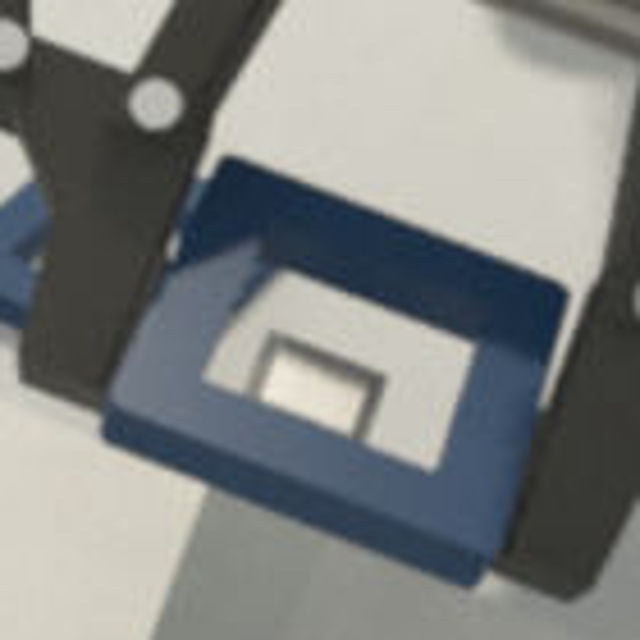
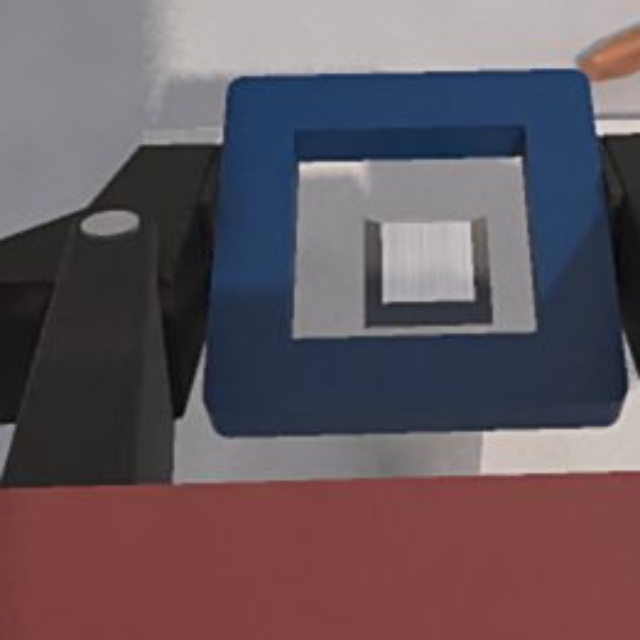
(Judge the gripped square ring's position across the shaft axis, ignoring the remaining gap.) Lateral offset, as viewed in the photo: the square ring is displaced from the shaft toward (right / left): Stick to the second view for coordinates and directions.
Left
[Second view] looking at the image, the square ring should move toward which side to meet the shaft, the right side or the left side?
the right side
